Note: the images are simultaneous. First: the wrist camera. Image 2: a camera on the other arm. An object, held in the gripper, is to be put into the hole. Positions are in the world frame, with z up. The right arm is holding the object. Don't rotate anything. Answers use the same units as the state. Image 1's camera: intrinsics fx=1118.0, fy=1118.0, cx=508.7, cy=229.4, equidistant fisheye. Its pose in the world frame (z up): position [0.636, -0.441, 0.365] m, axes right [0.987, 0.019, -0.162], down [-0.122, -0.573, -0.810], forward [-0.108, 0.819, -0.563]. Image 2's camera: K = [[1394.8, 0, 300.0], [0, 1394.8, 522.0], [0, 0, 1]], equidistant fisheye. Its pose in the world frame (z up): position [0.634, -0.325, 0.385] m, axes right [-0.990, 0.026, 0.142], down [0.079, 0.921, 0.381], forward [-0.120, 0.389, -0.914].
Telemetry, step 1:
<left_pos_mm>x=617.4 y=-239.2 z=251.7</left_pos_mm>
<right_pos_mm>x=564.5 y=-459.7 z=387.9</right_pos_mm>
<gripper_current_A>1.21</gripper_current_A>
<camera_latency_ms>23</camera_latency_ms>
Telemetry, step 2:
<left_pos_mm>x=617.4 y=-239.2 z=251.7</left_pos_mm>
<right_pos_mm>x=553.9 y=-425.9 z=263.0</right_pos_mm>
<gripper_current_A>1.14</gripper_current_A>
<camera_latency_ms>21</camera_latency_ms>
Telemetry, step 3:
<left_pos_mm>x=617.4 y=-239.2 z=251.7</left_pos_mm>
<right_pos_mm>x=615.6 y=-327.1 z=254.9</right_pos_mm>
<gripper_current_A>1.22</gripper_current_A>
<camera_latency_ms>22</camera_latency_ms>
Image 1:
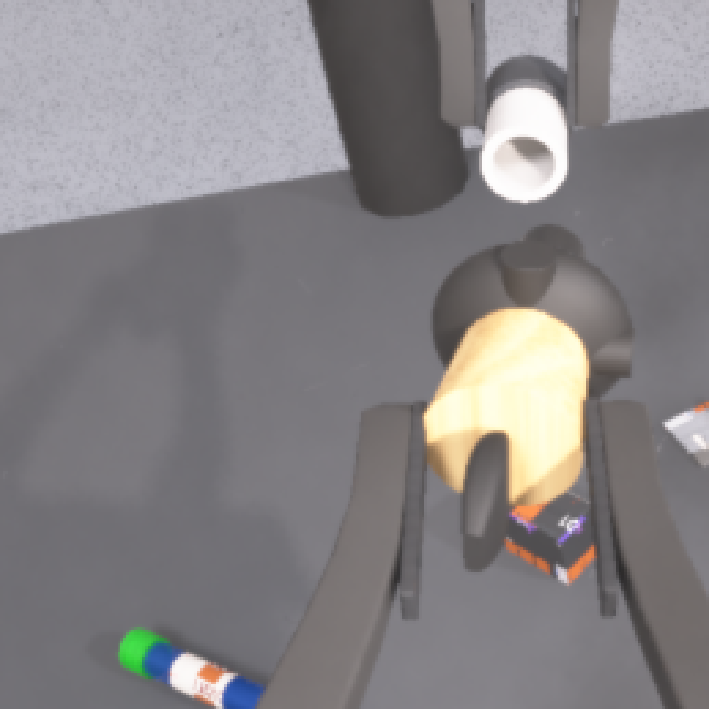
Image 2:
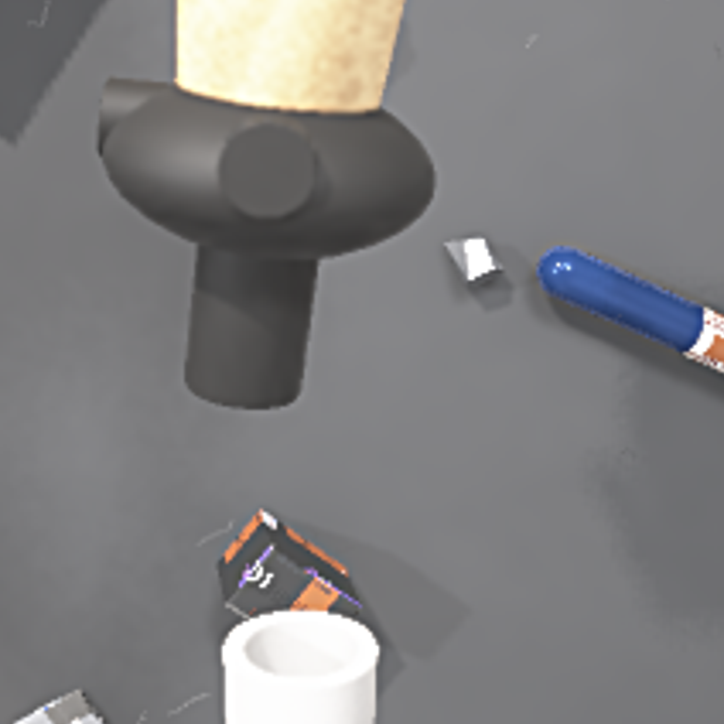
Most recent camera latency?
22 ms
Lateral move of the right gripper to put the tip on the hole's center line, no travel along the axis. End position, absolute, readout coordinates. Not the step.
x=609.8 y=-326.9 z=256.7
